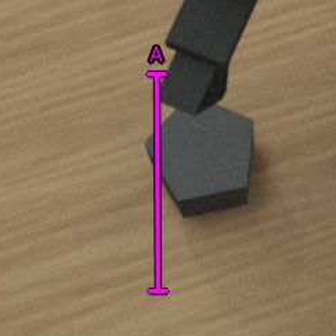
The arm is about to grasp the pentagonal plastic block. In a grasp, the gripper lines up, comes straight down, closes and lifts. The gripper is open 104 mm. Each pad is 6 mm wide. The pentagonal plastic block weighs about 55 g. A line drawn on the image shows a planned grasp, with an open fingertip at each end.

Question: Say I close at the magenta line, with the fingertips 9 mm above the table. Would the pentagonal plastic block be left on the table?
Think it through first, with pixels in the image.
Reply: Open fingertips: (156, 74) and (158, 291)
Way in: clear.
The fingers overlap it by 29 mm from their tips.
They only catch its edge, so the first finger pushes it aside.
Answer: Yes
